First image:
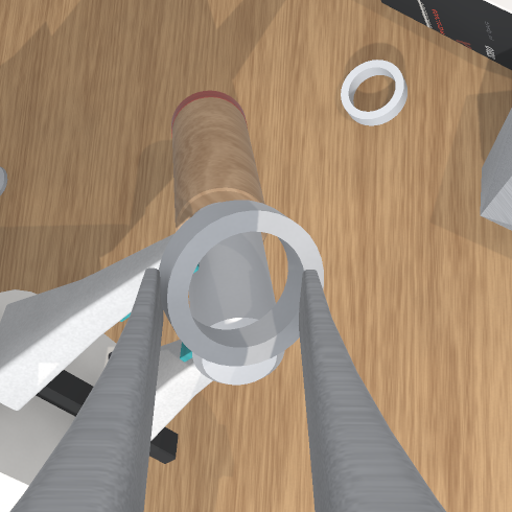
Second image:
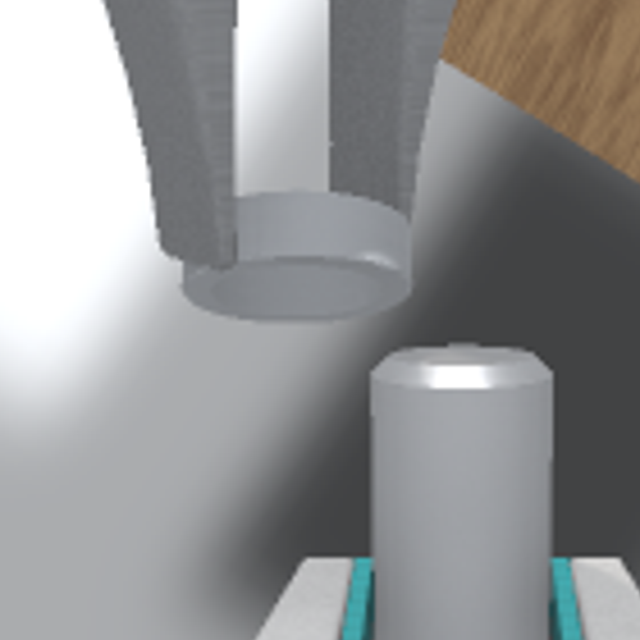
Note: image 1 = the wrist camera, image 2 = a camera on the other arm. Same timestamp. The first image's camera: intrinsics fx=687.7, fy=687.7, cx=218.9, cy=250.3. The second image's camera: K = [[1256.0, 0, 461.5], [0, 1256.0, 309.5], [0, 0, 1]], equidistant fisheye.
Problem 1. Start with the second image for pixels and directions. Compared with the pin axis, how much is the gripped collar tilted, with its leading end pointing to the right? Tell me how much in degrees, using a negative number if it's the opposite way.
1

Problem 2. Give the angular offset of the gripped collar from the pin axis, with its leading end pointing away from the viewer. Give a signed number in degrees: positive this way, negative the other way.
-22

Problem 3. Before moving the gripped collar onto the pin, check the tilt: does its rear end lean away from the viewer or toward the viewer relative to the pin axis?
away

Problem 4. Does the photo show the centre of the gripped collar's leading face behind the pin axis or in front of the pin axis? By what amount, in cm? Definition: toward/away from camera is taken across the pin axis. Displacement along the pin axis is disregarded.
behind, 1.89 cm

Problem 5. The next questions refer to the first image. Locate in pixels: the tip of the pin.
[239, 359]

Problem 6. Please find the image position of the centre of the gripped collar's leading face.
[233, 275]

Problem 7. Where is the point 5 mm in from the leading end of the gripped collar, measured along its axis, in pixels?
[242, 285]

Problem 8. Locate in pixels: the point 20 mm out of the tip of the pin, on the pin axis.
[249, 435]

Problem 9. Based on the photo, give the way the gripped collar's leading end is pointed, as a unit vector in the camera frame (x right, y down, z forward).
[-0.29, -0.30, 0.91]

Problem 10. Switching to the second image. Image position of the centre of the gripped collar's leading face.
[297, 292]

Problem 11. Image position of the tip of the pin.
[461, 355]

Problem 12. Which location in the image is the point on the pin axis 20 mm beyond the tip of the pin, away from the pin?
[461, 170]

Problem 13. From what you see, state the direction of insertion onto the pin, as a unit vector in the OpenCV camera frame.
[0.00, 1.00, 0.10]

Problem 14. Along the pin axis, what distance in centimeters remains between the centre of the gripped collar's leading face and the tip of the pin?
0.53 cm

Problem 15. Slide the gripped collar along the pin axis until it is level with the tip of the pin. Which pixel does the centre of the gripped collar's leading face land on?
[297, 335]

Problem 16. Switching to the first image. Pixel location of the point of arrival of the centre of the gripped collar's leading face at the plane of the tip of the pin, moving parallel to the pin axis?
[231, 258]

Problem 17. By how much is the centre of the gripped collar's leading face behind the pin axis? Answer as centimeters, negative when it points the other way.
-2.67

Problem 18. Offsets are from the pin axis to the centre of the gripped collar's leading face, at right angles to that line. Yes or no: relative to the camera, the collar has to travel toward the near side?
No
